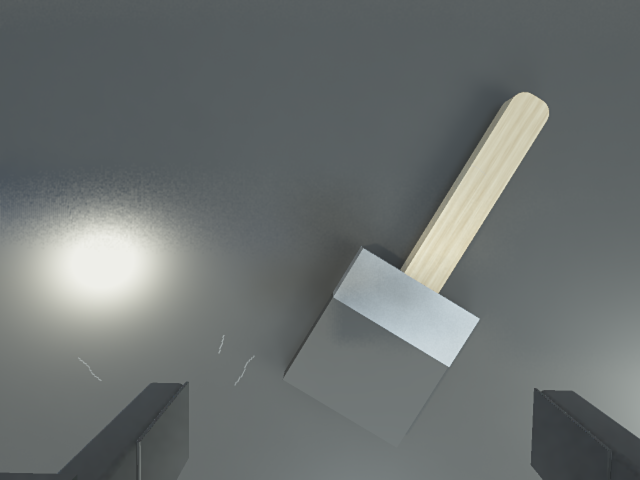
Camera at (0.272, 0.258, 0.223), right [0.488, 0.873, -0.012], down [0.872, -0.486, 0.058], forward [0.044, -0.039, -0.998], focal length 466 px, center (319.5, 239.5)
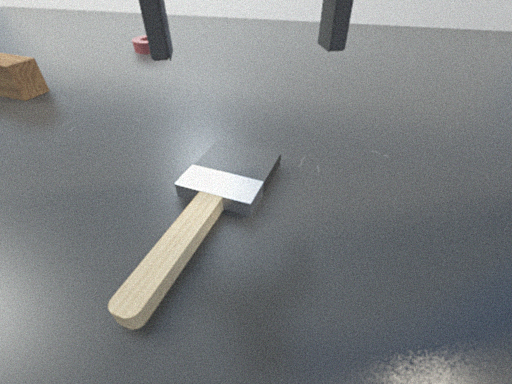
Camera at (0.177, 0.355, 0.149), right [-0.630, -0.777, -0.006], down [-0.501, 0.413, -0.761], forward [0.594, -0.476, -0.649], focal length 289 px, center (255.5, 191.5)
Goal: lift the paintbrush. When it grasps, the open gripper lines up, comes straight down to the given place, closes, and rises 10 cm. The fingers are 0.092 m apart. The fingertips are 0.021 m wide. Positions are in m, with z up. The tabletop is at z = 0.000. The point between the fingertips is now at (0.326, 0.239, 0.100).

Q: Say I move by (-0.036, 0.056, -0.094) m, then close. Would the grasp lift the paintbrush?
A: Yes
